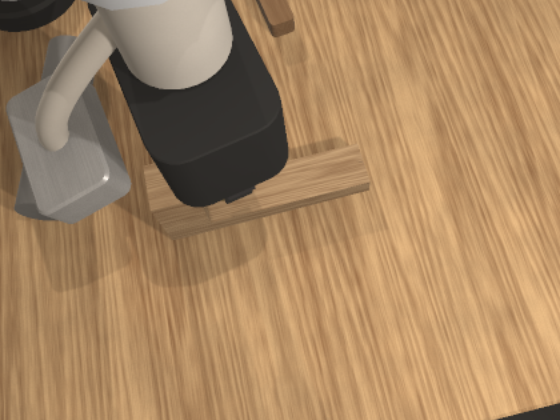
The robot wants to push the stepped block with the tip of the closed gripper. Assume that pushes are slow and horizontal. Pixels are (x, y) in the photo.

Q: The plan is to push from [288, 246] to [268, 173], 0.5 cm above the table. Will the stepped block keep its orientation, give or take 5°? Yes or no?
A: No
